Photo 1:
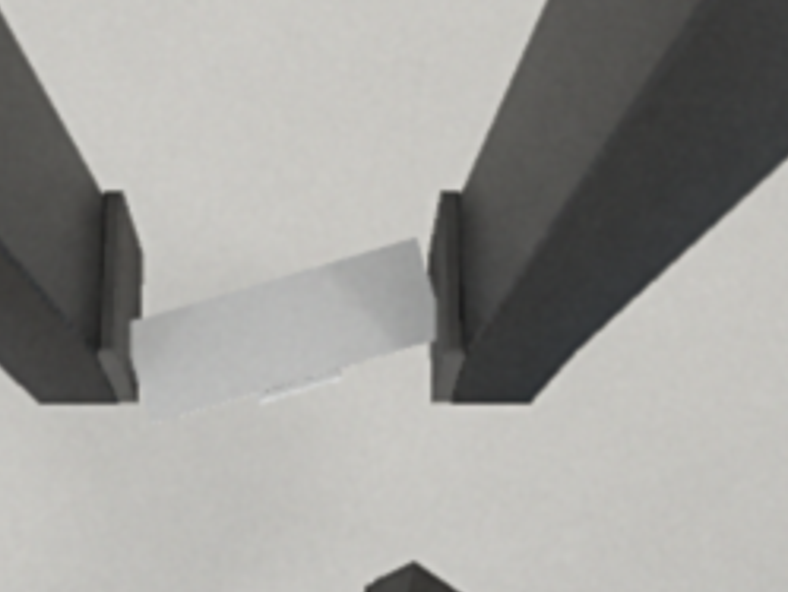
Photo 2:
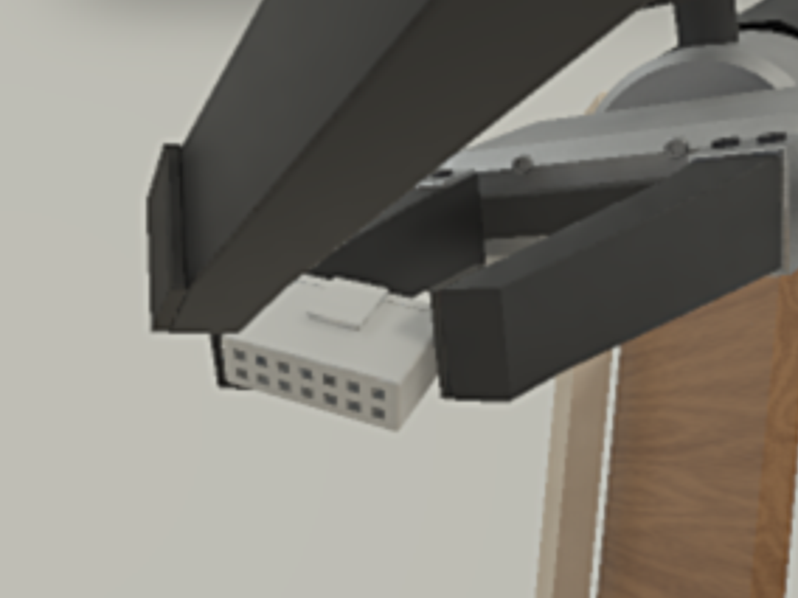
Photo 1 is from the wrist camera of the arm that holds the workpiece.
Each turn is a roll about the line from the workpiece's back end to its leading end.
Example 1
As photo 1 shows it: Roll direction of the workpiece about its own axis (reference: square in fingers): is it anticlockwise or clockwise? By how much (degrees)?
anticlockwise, 16 deg
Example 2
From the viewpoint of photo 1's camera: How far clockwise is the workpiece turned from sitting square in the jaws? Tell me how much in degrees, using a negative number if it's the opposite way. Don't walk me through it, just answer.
-16
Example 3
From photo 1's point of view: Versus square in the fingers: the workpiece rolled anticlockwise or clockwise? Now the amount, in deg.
anticlockwise, 16 deg
